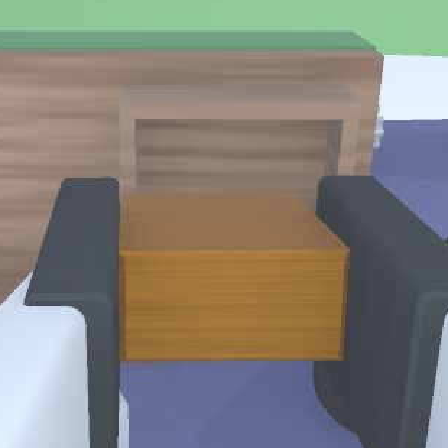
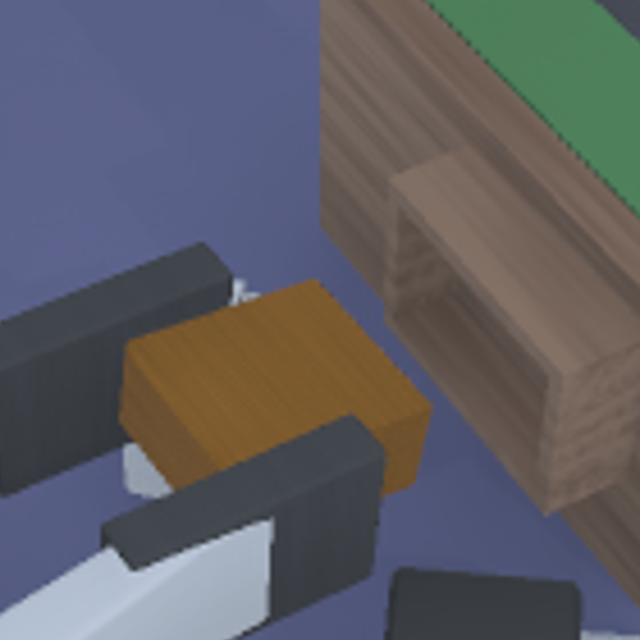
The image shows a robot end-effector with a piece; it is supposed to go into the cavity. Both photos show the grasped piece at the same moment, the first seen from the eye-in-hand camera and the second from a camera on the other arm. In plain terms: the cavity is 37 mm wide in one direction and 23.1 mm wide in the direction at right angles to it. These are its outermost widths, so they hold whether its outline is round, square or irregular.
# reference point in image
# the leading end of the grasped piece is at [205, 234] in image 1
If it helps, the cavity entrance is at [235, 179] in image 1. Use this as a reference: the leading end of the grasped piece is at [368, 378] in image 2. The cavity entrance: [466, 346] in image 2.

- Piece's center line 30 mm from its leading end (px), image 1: [231, 302]
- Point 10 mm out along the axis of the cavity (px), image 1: [240, 200]
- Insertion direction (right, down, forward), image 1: [0.05, -0.36, 0.93]
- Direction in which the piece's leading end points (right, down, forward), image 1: [0.00, -0.21, 0.98]
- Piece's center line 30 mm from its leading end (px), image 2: [186, 445]
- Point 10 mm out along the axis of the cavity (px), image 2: [404, 373]
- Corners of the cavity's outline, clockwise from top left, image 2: [398, 205], [548, 376], [534, 488], [393, 320]
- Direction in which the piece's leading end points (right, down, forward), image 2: [0.85, -0.33, 0.40]
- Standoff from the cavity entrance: 11.9 mm
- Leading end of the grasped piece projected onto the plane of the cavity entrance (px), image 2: [441, 346]
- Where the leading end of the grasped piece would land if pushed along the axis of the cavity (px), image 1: [202, 206]

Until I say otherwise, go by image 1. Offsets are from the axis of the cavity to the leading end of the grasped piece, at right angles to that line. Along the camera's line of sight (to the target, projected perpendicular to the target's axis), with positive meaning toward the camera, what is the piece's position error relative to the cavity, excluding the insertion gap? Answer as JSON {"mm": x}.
{"mm": -4.3}

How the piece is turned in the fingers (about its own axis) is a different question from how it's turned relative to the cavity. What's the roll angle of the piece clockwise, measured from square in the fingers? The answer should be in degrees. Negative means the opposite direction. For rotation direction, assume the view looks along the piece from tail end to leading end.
0

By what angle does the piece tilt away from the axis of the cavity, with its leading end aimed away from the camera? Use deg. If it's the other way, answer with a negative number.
8

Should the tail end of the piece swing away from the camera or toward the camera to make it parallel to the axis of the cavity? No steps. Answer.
Away

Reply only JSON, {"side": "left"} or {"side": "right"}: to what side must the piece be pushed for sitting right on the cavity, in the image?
{"side": "right"}

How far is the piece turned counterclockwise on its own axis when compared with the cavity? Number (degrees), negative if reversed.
0

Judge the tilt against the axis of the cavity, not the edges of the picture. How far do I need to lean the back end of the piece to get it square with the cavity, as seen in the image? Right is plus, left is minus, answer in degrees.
-5°

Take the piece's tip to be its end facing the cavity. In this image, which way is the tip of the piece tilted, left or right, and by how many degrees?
Left, 5 degrees

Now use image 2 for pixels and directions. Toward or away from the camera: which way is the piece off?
Away from the camera

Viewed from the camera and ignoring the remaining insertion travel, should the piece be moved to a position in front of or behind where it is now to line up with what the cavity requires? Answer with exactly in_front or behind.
in_front
